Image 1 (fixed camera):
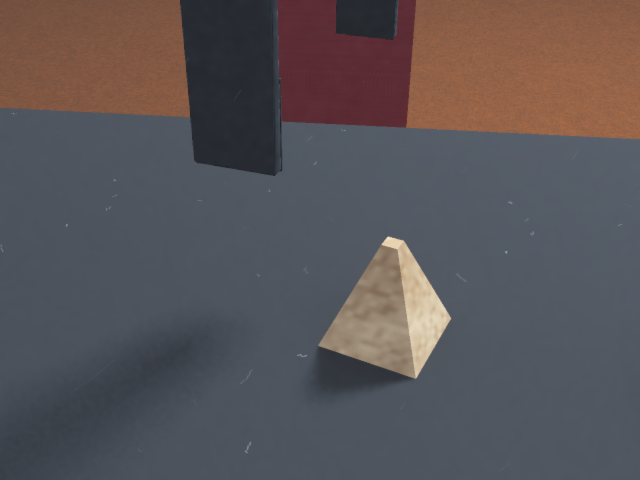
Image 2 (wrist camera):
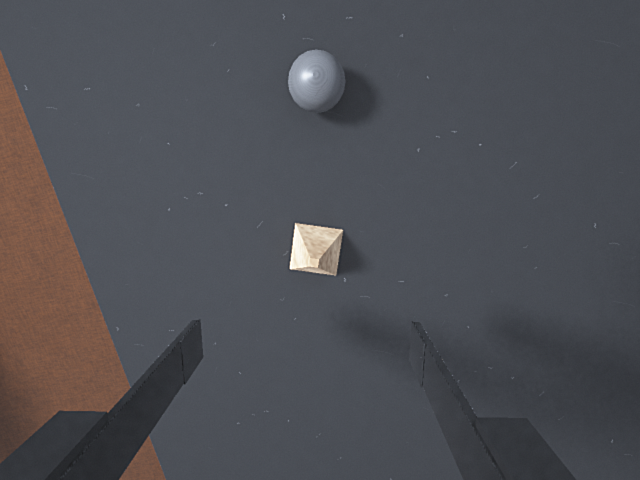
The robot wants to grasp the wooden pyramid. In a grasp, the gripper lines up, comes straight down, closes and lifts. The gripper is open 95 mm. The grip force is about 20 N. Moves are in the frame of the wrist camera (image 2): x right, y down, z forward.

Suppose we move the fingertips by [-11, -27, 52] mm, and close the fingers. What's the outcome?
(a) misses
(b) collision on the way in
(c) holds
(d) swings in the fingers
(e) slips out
c
